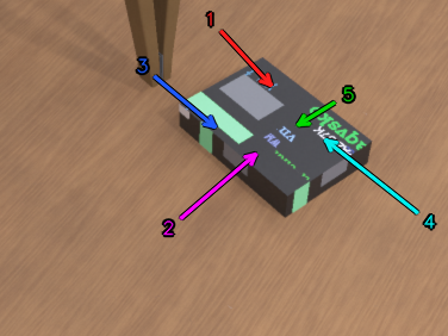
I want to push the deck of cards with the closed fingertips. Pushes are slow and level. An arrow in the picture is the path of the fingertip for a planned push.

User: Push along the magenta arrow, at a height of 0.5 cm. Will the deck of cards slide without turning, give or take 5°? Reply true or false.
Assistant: true
